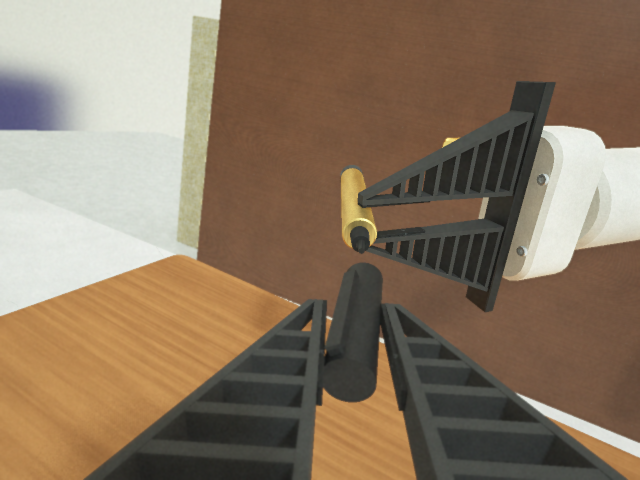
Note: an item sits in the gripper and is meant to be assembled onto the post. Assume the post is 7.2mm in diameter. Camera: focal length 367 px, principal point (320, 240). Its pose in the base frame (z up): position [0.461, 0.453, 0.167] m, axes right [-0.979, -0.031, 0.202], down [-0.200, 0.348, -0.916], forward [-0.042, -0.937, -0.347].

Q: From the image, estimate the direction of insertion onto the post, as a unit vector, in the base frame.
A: [0.00, -1.00, 0.07]
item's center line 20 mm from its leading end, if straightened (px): (368, 318)
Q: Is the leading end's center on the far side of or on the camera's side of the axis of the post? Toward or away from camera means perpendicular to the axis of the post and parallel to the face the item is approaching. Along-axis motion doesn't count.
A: far side
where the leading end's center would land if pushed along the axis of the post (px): (361, 256)
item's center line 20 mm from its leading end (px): (357, 317)
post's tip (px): (361, 250)
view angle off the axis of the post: 26 degrees
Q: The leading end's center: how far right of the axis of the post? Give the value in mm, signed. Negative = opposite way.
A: -0.5
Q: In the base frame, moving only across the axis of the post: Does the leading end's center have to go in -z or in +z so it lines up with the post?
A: +z
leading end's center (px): (363, 278)
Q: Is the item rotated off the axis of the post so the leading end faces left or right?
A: right
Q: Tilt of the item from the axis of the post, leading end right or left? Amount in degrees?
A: 8 degrees right
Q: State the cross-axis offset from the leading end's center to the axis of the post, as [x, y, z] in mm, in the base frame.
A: [0.3, 0.1, 2.1]
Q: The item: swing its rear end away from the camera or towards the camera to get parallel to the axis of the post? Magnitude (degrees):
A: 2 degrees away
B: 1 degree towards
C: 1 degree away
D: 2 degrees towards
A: A
